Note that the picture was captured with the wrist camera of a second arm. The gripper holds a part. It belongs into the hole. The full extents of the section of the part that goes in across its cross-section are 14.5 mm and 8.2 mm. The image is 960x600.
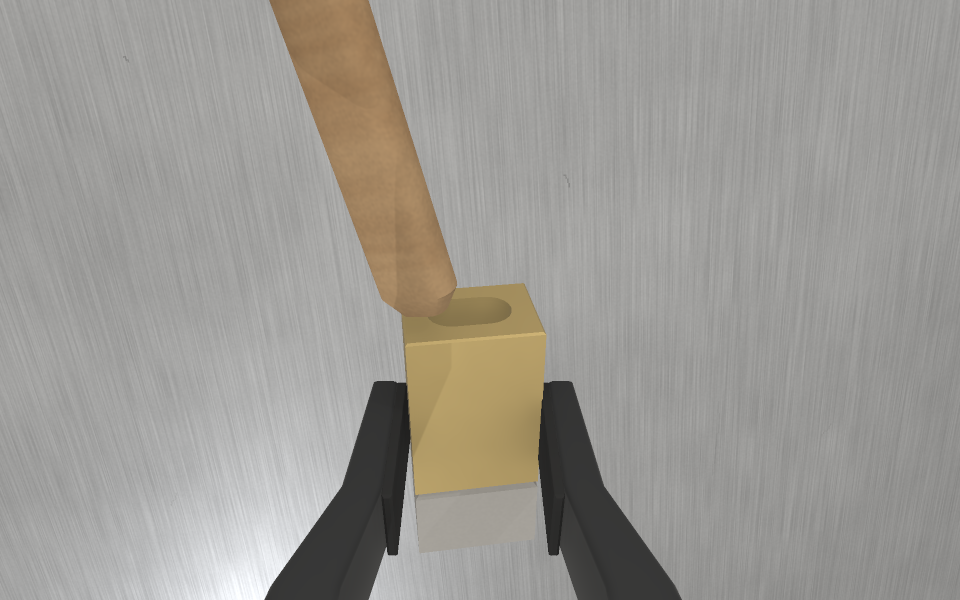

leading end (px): (425, 309)
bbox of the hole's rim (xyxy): [426, 296, 511, 326]
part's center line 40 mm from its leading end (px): (346, 82)
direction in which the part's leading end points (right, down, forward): [0.26, 0.86, 0.44]
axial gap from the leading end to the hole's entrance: 3.7 mm
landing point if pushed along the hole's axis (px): (426, 327)
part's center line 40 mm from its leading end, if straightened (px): (414, 75)
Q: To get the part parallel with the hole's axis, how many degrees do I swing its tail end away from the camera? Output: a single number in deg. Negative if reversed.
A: -4
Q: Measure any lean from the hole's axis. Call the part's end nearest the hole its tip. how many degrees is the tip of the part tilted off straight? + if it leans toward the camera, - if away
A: +4°
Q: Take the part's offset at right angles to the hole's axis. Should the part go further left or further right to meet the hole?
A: right
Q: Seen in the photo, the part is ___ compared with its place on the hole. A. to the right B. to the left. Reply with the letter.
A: B
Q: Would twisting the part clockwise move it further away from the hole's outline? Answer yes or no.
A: Yes
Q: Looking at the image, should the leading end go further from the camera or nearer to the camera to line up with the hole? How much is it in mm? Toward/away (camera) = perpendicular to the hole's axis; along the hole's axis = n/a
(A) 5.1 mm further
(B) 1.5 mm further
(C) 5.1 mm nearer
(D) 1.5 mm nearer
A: A
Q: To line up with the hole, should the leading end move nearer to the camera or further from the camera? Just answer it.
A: further
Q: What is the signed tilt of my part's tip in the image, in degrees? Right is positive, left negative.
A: 15°
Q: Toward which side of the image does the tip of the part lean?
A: Right
